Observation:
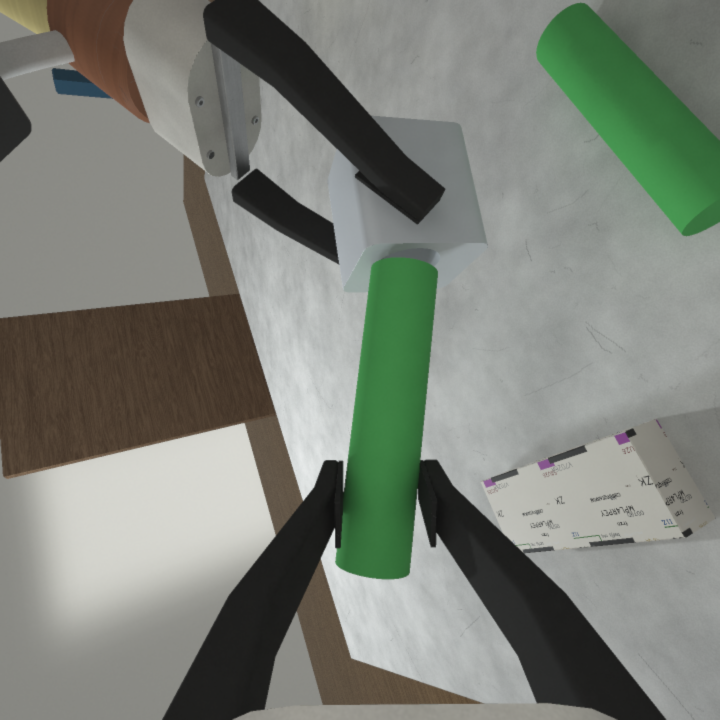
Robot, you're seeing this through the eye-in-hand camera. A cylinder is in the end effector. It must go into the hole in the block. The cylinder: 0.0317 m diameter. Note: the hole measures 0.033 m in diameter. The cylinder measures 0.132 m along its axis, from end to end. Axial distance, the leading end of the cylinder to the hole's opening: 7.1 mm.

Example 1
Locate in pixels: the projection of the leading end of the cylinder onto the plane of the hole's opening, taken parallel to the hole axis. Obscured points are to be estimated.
(401, 257)
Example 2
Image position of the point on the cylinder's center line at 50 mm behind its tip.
(393, 375)
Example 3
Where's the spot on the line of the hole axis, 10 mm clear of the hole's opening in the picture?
(410, 282)
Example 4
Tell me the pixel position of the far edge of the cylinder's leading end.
(406, 283)
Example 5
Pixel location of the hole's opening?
(407, 264)
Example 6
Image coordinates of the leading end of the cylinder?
(404, 271)
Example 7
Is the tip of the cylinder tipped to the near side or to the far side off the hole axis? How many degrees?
0°
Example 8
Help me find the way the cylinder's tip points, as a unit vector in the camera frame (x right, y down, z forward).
[0.12, -0.98, 0.17]
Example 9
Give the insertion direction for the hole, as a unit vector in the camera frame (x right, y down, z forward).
[-0.14, -0.97, 0.21]
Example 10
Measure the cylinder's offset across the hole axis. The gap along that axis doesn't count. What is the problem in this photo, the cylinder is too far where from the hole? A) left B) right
A
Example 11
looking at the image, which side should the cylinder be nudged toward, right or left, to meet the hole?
right
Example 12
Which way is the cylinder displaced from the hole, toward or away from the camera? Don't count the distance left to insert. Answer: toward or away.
toward
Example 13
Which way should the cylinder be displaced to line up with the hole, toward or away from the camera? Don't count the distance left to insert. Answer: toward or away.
away
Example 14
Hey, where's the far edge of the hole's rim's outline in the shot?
(409, 276)
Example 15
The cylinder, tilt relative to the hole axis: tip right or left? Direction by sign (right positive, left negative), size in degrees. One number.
15
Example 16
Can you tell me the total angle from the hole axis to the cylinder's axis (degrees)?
15°
